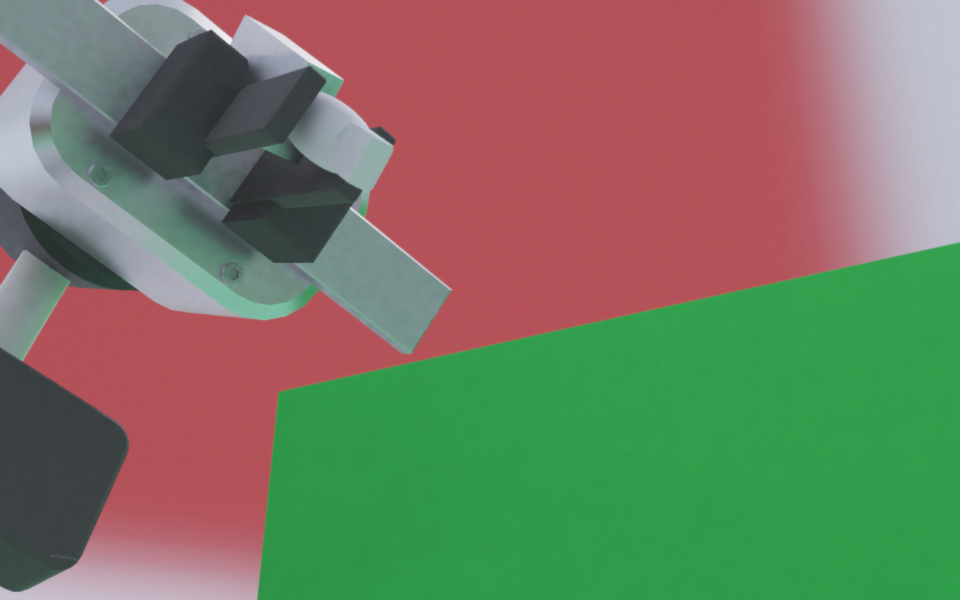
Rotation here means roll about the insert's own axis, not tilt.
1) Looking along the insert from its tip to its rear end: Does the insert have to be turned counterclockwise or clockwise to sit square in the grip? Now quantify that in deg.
Clockwise, 12.5°

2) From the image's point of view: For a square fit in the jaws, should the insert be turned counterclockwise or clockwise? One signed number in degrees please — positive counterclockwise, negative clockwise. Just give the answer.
-12.5

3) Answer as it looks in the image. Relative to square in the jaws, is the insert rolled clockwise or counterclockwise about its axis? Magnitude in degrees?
Counterclockwise, 12.5°

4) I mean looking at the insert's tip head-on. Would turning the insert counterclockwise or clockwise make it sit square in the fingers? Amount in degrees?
Clockwise, 12.5°
